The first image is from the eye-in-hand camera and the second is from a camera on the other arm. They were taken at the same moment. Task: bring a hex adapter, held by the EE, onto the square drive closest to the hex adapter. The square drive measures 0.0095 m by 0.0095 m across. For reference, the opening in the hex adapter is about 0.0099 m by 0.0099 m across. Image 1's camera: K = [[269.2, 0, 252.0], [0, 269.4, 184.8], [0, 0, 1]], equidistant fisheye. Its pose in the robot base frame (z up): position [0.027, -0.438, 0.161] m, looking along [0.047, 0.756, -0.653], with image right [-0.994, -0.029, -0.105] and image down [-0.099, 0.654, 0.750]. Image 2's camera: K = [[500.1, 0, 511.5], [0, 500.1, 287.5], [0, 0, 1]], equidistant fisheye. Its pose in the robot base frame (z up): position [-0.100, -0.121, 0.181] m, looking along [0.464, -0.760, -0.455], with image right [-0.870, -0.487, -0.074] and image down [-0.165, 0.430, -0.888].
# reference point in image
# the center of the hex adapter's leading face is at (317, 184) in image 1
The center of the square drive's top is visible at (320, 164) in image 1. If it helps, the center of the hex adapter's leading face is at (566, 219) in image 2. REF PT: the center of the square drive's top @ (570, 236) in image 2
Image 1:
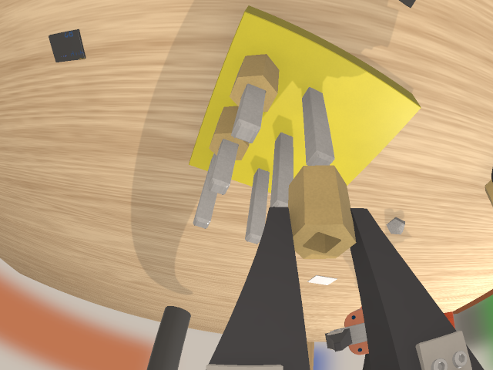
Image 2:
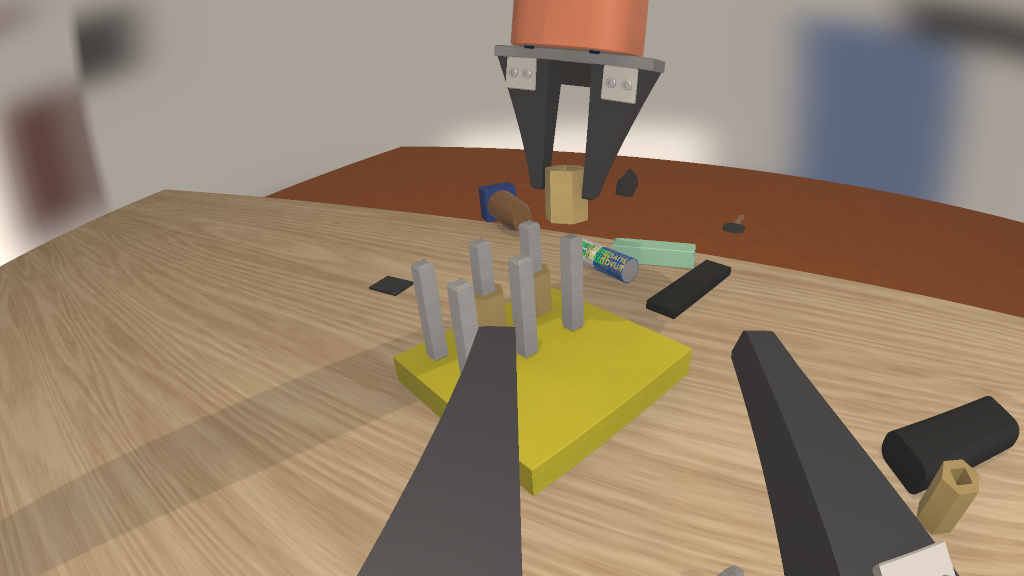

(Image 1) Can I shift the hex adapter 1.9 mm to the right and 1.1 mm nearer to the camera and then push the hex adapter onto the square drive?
No. Swing the hex adapter's back end 5 degrees further from the camera, pivoting on its leading end. Then make that move, and push it straight on.
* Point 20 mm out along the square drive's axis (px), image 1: (323, 201)
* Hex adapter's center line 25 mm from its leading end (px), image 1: (321, 235)
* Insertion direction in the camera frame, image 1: [0.11, -0.75, 0.65]
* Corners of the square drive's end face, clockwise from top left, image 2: (561, 236), (570, 232), (580, 235), (571, 239)
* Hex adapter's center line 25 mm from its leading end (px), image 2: (565, 174)
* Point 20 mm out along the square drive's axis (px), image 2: (569, 201)
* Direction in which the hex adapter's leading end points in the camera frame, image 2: [0.05, 0.92, 0.39]
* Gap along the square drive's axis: 10.4 mm
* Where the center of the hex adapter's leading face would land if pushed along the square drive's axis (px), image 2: (567, 236)
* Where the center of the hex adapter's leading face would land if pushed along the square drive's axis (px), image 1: (316, 166)
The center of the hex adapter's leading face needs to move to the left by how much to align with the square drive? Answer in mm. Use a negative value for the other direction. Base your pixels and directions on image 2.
-2.1
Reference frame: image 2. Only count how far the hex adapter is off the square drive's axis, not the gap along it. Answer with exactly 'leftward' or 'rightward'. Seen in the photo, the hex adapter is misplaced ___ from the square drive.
leftward
